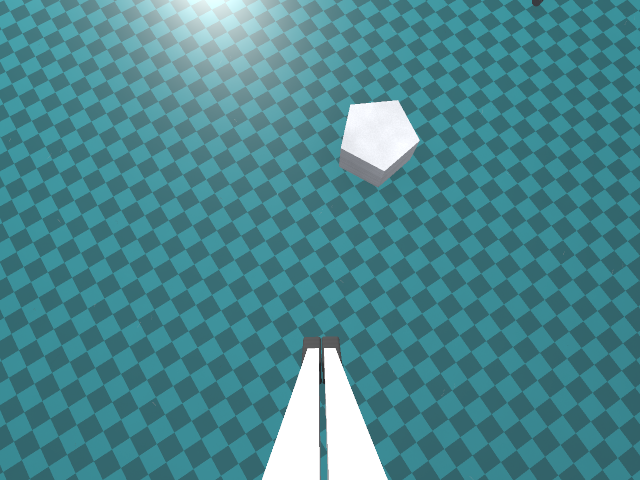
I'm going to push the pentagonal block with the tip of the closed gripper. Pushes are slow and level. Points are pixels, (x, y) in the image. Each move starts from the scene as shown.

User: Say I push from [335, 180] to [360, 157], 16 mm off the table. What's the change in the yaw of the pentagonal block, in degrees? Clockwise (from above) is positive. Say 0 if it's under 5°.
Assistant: 0

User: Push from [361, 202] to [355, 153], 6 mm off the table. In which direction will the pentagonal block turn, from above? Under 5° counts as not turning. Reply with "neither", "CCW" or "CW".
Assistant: CW

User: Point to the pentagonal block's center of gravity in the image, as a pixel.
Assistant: [375, 142]
